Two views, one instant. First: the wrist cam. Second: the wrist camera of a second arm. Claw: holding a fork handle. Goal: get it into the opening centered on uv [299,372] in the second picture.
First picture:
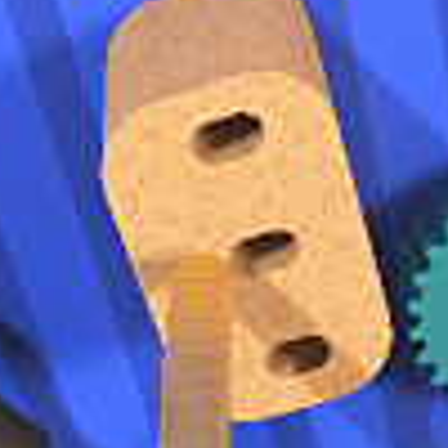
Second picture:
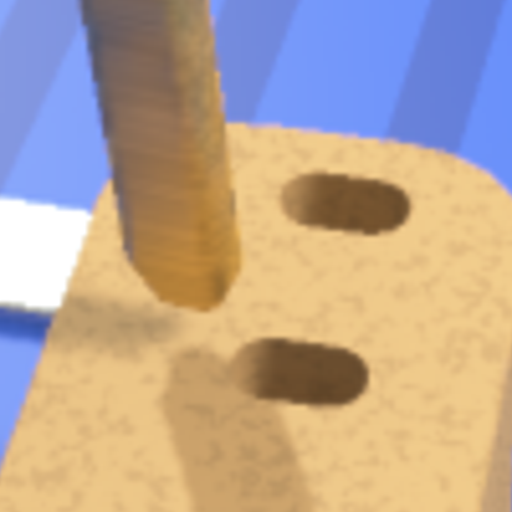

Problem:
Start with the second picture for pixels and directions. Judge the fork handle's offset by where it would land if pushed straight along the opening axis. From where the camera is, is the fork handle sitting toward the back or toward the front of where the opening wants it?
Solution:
back

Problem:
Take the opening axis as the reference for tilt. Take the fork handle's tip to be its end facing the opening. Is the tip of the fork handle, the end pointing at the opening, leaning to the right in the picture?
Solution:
Yes

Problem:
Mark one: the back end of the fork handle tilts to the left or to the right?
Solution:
left

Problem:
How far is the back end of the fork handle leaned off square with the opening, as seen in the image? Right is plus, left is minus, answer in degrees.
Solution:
-3°

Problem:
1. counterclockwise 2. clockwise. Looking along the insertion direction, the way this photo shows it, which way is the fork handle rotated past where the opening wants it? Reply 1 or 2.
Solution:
2

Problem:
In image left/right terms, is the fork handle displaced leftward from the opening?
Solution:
Yes

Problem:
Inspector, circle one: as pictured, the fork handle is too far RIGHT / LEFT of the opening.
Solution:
Left

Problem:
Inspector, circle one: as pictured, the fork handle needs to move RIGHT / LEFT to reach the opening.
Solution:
Right
